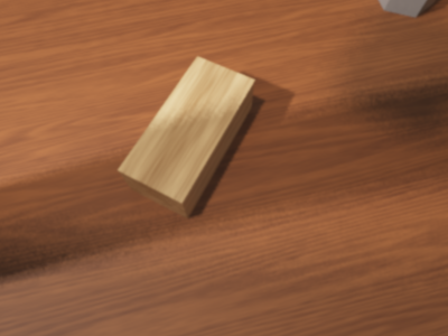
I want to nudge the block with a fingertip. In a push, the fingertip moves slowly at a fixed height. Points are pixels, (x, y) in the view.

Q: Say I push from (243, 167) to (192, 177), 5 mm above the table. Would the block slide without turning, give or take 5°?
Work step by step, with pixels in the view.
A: In the view, it goes mostly left.
The center of mass is at (192, 135). Projected to the push's height, it's at (193, 142).
The push's line passes below the center of mass.
Pushing left, below the center of mass, turns it clockwise.
Answer: No
